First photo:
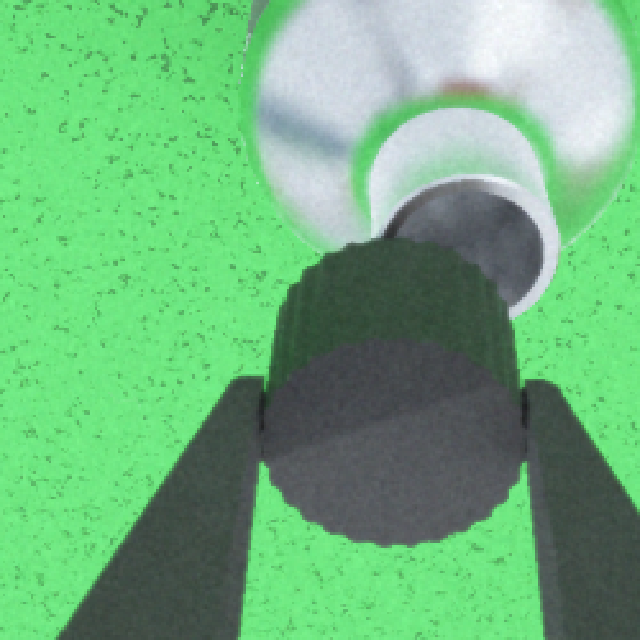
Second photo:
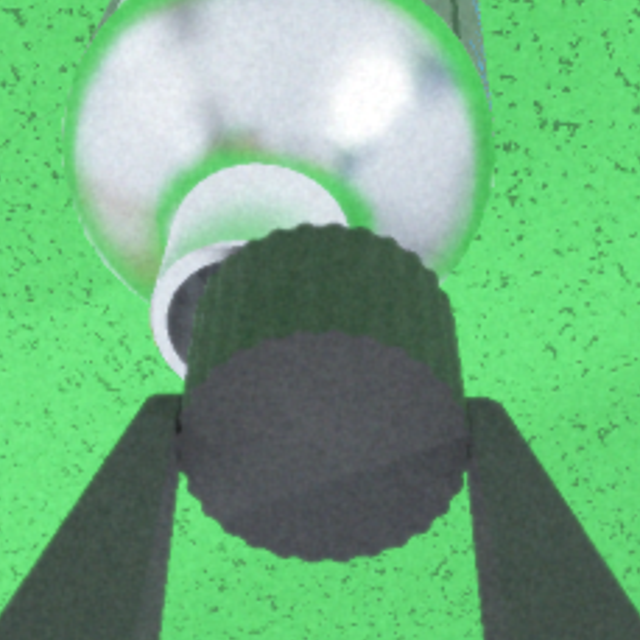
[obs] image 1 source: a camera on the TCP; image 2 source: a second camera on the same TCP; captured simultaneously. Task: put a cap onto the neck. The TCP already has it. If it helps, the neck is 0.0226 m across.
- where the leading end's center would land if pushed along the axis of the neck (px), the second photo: (327, 289)
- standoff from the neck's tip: 8.7 mm
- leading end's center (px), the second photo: (323, 334)
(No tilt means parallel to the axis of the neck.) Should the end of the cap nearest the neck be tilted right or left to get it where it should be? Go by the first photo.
left
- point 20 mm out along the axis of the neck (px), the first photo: (485, 357)
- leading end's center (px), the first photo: (393, 338)
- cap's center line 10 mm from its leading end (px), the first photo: (393, 392)
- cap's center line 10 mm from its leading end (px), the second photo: (323, 392)
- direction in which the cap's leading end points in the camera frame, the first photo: [0.05, -0.46, 0.89]
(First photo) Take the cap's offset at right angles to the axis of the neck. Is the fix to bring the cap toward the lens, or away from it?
Toward the lens, 4.4 mm.
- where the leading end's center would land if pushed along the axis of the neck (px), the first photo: (390, 296)
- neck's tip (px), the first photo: (467, 257)
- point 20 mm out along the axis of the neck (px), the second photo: (226, 439)
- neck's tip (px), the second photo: (246, 327)
